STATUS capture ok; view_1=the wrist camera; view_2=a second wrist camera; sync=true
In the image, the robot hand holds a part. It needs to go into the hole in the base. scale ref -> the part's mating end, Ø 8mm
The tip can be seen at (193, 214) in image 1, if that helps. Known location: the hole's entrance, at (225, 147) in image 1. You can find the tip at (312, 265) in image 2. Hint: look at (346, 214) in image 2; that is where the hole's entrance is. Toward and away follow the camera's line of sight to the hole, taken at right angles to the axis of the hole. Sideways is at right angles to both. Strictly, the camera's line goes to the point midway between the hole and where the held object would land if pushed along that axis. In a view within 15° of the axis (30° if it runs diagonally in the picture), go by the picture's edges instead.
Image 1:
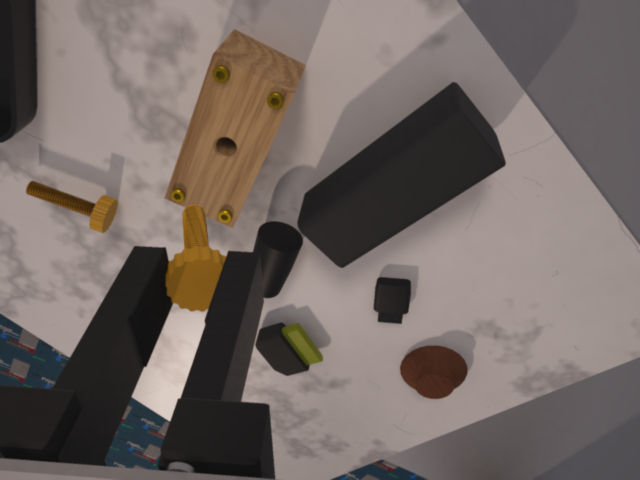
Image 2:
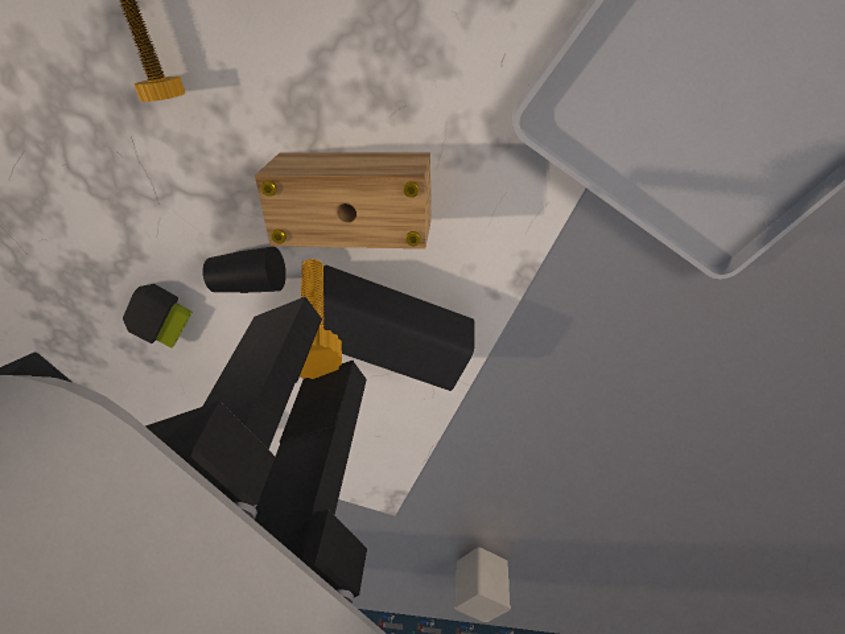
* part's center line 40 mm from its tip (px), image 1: (199, 280)
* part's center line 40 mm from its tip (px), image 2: (311, 354)
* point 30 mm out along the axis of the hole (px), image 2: (329, 244)
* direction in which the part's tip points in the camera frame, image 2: [-0.13, -0.77, 0.62]
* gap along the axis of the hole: 45.5 mm
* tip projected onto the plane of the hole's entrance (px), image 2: (340, 216)
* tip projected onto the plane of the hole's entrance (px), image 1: (226, 154)
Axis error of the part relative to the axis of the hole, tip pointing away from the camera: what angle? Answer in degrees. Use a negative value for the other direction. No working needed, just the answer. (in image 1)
14
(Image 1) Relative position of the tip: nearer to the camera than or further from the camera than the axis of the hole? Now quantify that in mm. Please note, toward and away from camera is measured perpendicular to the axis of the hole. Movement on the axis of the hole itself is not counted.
further, 2.5 mm
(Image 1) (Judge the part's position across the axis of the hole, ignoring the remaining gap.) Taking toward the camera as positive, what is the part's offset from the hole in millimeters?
-2.5 mm
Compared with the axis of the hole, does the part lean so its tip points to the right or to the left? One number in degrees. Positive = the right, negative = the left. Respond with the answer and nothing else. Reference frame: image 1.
-15
